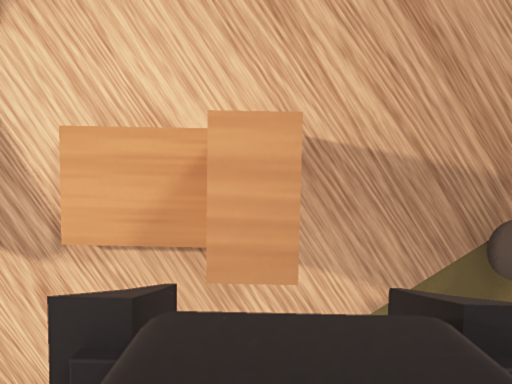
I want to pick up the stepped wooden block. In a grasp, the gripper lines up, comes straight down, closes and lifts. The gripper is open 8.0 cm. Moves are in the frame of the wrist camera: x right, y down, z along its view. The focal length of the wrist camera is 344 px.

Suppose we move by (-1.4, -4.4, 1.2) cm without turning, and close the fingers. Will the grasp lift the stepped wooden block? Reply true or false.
true

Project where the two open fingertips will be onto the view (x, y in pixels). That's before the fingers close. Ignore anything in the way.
(151, 189) and (343, 193)

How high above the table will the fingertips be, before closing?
4.1 cm
